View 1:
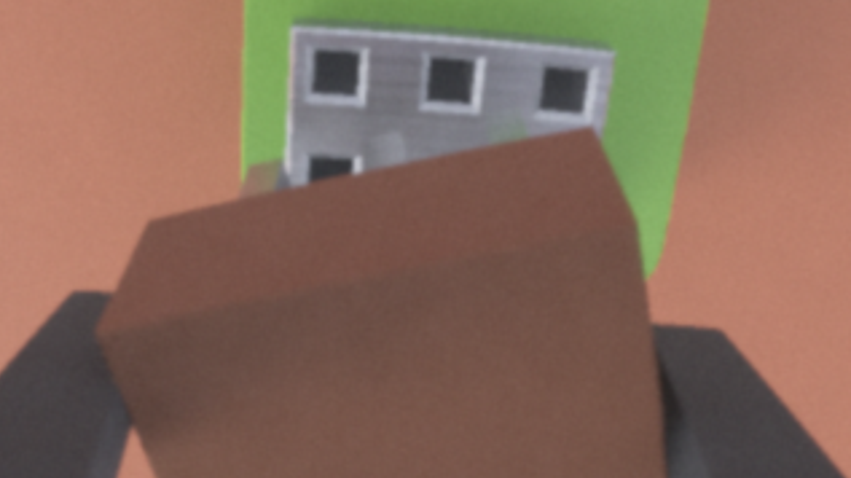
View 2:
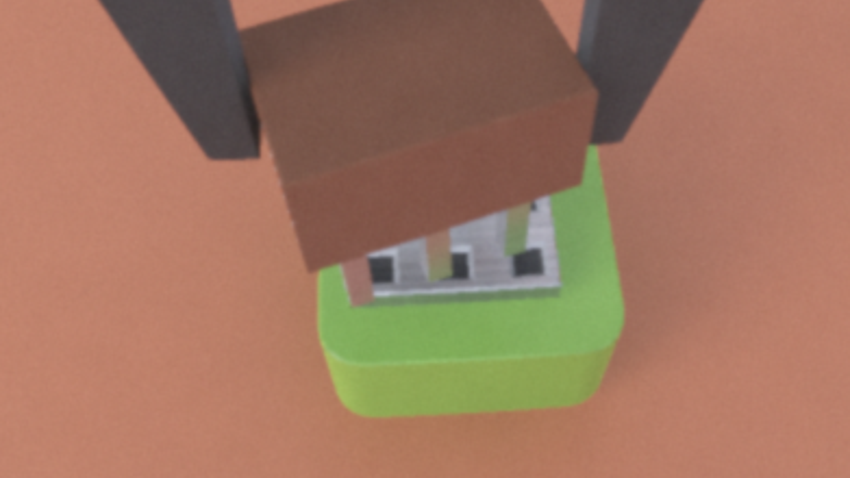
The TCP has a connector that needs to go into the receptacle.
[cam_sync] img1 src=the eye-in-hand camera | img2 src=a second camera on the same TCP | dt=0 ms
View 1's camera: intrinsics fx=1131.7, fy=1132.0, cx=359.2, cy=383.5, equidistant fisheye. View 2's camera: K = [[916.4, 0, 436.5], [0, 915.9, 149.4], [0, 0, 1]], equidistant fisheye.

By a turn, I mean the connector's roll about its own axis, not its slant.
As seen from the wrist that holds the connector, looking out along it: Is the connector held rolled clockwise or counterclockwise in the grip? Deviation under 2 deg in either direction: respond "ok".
counterclockwise
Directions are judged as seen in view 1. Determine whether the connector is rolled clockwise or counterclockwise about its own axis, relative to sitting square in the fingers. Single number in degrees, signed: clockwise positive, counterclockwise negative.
-17
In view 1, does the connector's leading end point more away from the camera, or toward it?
away
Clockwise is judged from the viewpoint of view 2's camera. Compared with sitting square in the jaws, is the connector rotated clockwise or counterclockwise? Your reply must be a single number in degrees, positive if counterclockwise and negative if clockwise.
+17
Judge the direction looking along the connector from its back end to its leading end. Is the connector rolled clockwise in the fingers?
no
